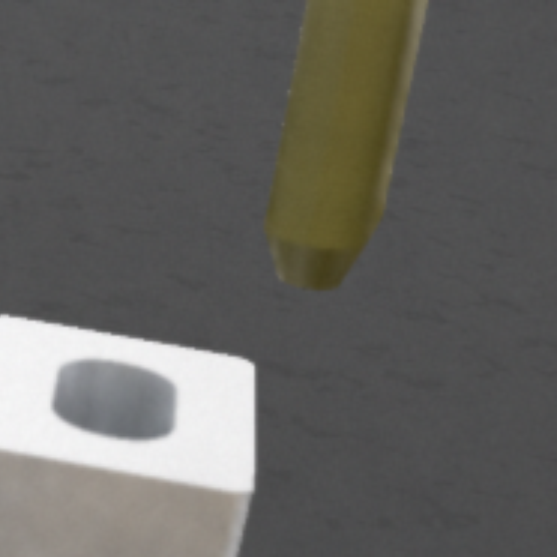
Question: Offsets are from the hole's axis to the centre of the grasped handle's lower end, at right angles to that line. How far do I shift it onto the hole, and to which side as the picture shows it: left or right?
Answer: 12.5 mm to the left
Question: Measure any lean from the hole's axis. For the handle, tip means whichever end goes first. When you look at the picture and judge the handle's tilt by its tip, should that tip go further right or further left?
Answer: The tip should go further left.
